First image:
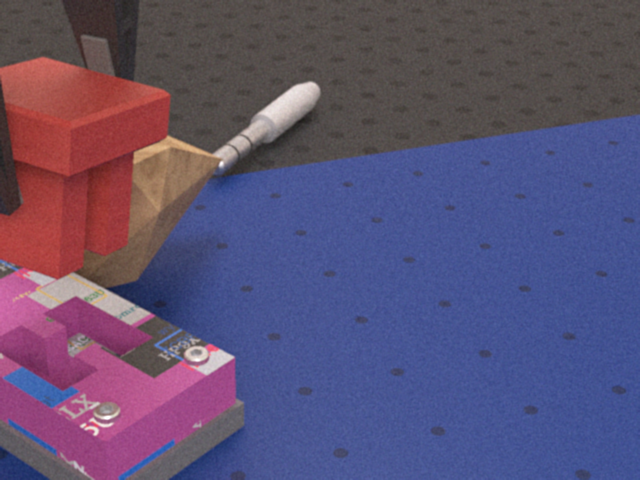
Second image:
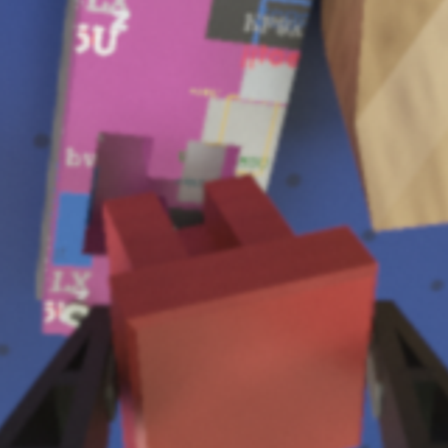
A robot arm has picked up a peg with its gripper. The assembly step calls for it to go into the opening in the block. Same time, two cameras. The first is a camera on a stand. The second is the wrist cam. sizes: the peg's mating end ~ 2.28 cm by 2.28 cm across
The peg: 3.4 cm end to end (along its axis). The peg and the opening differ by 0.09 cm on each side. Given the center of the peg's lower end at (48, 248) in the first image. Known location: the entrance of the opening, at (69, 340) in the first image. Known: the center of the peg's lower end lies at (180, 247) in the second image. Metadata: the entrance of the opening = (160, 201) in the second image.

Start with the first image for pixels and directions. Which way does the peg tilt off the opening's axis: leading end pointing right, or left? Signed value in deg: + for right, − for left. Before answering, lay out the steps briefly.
Leading end at (48, 248)
30 mm back along its center line: (54, 106)
If it were straight, that would be at (33, 112)
The difference has a component of 21.7 px right
At about 5.32 px/mm, that's 21.7 / 5.32 = 4.1 mm
Its back end leans asin(4.1 / 30) = 8° that way, so its leading end points left
Answer: -8
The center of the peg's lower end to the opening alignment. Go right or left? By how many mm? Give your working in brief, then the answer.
Leading end at (48, 248), opening at (69, 340)
Gap along the axis ≈ 20.8 mm
Pushed straight in, it lands at (57, 332)
Its miss has a component of 11.2 px left
Scale that way ≈ 4.87 px/mm
Offset = 11.2 / 4.87 = 2.3 mm
Answer: 2.3 mm right
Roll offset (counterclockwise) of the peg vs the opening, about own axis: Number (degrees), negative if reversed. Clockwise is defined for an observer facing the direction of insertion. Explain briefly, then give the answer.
Across its leading end, its midline runs from (6, 233) to (91, 262)
Matched to the opening, that would run from (14, 230) to (83, 266)
So it's rolled about 12° counterclockwise
Answer: 12
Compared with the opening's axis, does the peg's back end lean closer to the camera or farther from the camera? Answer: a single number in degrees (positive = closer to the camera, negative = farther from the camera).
-6
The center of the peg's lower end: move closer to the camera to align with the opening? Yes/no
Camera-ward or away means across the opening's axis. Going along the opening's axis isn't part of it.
yes
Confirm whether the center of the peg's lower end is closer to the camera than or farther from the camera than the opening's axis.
farther
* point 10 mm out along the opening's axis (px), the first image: (65, 300)
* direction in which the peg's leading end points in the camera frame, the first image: [-0.12, 0.92, 0.37]
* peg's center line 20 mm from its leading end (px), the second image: (222, 326)
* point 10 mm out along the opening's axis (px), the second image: (166, 232)
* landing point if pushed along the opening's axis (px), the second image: (165, 180)
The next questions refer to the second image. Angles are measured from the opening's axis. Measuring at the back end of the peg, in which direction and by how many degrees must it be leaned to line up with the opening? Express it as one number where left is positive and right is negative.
+10°
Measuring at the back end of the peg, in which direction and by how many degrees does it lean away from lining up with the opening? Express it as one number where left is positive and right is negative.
-10°
